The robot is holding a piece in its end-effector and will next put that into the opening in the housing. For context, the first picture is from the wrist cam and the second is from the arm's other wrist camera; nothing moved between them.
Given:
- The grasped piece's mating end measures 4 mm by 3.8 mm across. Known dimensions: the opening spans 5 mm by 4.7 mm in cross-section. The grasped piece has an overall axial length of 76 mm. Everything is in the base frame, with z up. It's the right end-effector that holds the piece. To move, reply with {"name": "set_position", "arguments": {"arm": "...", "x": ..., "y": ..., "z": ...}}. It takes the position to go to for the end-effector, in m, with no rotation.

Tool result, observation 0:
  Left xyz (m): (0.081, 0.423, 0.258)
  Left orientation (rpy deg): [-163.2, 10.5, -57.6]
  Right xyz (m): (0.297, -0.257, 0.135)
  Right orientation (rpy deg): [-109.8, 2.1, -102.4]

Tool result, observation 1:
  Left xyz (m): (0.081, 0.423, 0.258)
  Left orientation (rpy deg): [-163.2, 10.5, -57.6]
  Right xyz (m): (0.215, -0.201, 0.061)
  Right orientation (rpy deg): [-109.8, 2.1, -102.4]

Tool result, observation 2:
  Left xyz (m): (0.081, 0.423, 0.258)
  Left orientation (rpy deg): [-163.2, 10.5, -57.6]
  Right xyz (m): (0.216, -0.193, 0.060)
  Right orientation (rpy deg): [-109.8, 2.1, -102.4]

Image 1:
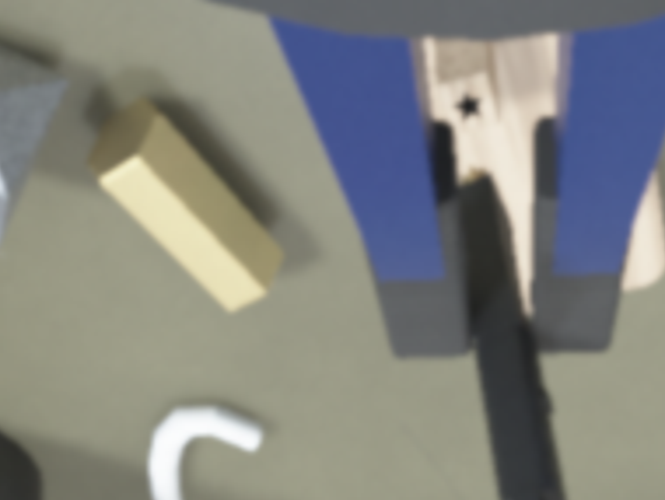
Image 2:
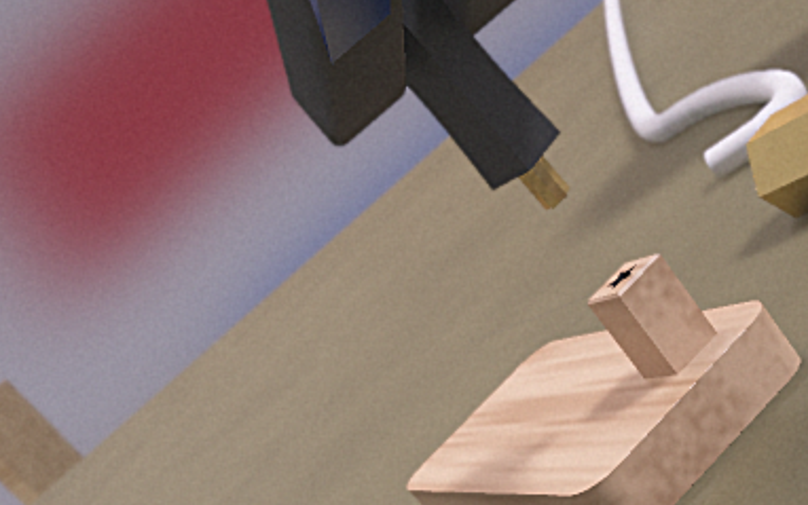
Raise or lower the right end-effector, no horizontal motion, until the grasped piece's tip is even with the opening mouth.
{"name": "set_position", "arguments": {"arm": "right", "x": 0.216, "y": -0.193, "z": 0.048}}
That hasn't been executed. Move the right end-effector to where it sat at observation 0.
{"name": "set_position", "arguments": {"arm": "right", "x": 0.297, "y": -0.257, "z": 0.135}}
